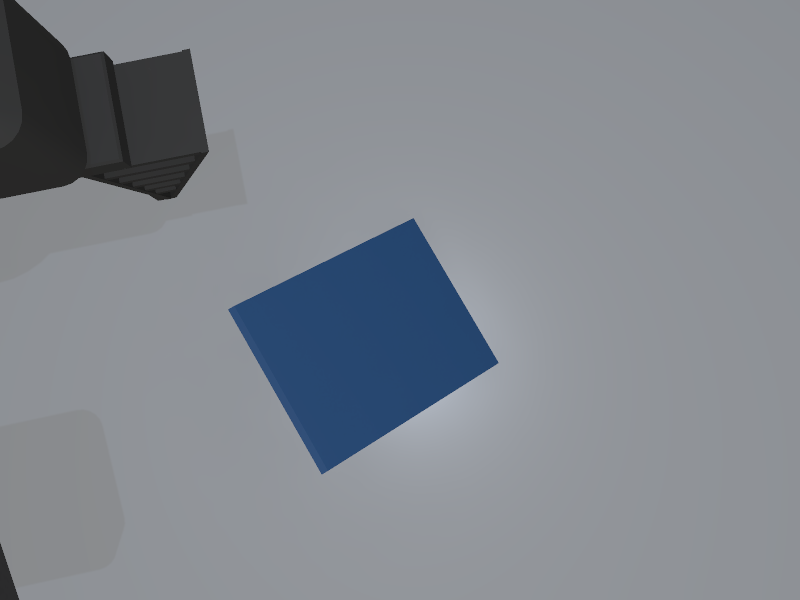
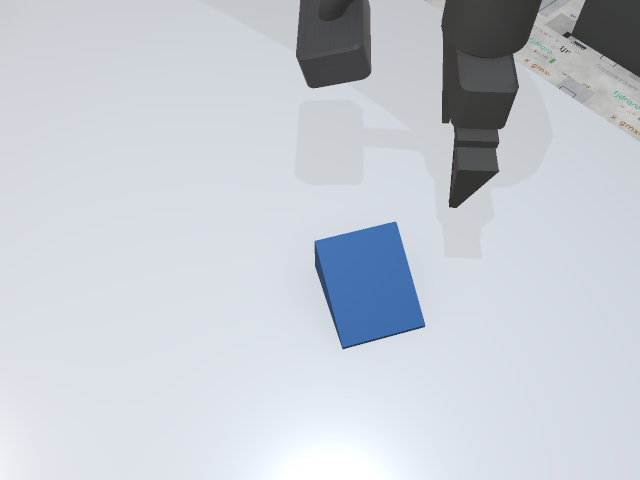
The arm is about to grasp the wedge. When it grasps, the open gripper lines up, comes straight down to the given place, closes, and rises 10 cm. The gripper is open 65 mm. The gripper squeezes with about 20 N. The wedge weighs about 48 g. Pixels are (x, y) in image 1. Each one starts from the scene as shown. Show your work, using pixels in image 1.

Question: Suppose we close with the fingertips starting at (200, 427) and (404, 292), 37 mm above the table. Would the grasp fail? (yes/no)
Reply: Way in: clear.
Between the pads: nothing. They close 8 mm short of it.
Answer: yes

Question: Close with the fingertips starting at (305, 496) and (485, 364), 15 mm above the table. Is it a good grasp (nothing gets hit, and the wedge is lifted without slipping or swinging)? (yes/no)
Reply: Way in: clear.
The fingers overlap it by 11 mm from their tips.
They only catch its edge, so the first finger pushes it aside.
Answer: no
